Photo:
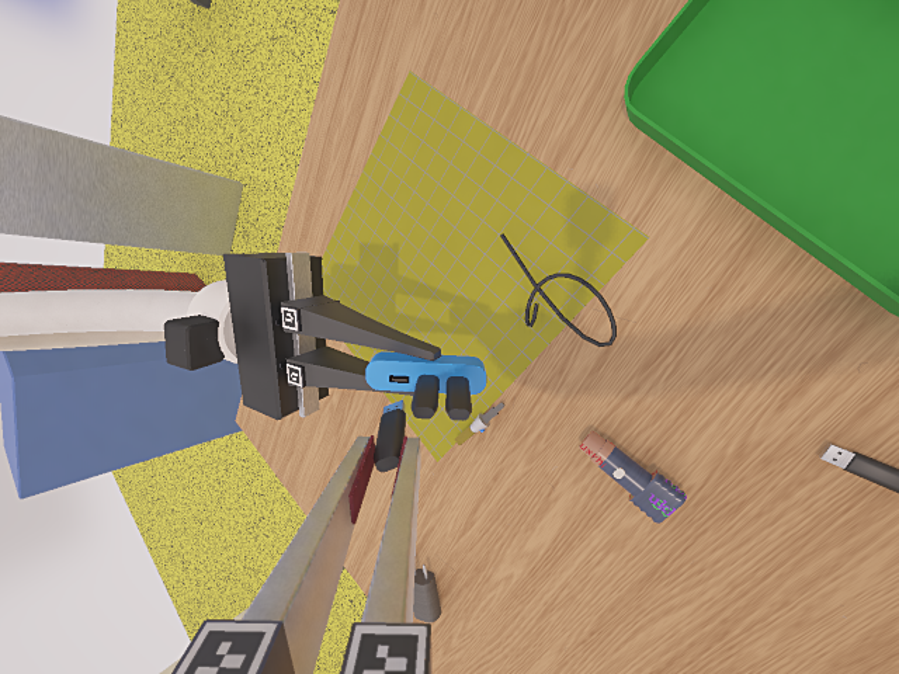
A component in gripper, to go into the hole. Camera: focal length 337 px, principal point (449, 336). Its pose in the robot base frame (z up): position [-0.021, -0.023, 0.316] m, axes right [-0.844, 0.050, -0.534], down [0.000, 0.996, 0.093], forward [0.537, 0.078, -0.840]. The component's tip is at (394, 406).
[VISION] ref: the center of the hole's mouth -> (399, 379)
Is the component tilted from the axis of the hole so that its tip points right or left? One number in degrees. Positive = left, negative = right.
6

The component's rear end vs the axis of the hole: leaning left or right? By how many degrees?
6 degrees right

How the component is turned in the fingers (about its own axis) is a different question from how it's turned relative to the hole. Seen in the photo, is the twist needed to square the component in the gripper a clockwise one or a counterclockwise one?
It's a clockwise twist.

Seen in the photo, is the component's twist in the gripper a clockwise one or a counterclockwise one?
It's a counterclockwise twist.

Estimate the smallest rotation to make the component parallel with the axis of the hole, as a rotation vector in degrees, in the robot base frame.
[1, 6, -1]

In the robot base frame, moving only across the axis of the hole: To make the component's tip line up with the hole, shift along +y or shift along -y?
-y

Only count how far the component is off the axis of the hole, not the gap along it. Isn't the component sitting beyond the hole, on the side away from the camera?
Yes

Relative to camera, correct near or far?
Near

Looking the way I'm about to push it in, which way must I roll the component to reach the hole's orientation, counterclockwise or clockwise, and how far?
Clockwise, 23°.

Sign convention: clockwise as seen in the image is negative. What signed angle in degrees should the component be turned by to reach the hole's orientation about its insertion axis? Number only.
-23

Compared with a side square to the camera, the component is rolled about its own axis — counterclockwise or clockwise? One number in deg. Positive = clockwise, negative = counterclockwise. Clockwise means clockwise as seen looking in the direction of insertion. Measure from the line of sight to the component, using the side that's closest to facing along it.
-29

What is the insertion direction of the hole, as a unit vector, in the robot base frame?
[0.51, -0.21, -0.83]
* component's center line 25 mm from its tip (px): (391, 430)
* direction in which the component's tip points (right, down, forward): [-0.10, -0.29, 0.95]
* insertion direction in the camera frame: [0.01, -0.29, 0.96]
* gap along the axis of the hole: 0.0170 m
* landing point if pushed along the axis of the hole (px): (399, 393)
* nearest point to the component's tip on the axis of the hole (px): (394, 391)
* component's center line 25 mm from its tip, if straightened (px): (386, 430)
